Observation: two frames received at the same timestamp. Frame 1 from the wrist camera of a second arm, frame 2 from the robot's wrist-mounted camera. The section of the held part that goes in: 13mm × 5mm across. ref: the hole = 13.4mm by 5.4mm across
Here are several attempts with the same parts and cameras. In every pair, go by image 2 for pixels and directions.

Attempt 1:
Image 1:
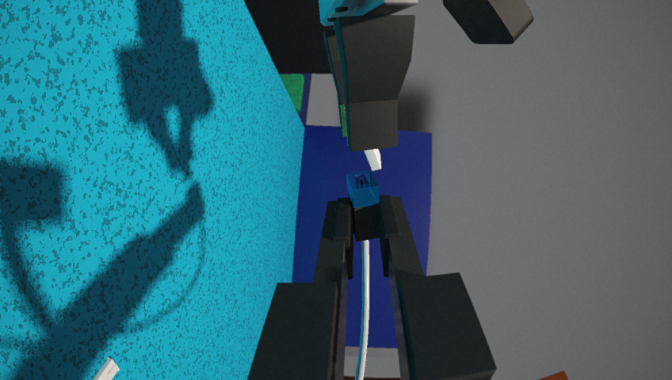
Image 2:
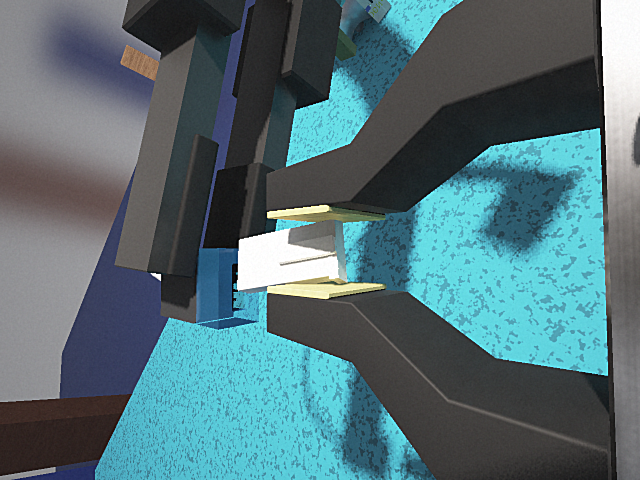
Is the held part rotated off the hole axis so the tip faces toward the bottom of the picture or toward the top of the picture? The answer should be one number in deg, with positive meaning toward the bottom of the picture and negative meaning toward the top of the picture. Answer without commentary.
11.7
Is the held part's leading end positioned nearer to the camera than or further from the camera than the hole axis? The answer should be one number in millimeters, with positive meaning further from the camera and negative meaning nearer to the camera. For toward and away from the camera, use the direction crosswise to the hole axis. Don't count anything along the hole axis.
-7.9
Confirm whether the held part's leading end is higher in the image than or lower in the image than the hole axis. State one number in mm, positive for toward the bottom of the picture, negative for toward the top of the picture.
-5.4

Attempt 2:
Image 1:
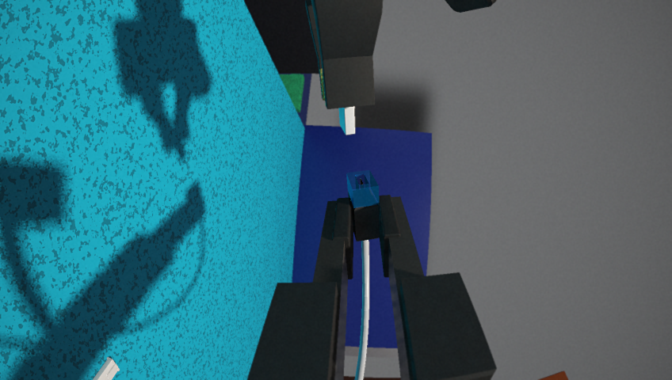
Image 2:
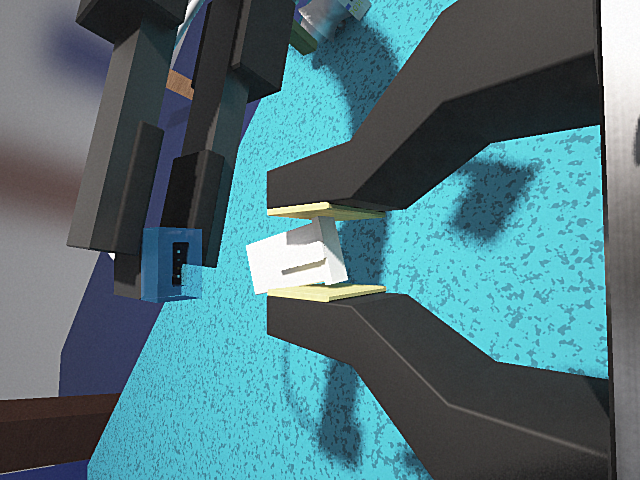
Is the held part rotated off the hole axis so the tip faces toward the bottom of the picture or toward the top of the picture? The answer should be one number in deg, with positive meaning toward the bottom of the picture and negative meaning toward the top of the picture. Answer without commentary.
11.3
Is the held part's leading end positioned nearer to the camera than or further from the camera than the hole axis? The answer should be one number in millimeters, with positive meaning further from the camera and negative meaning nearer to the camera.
5.8
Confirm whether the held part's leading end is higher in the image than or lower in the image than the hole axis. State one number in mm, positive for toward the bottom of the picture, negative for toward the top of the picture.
0.5
